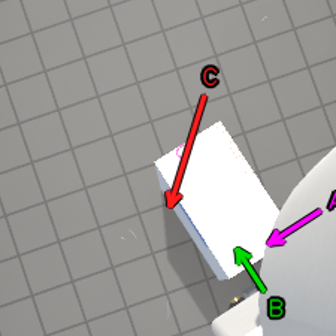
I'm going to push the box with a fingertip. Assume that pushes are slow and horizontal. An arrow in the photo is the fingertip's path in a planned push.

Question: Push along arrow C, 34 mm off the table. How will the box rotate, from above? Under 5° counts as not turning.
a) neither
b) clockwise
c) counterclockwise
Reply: c

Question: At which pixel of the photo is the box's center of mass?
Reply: (219, 210)

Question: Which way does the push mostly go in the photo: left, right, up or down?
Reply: down
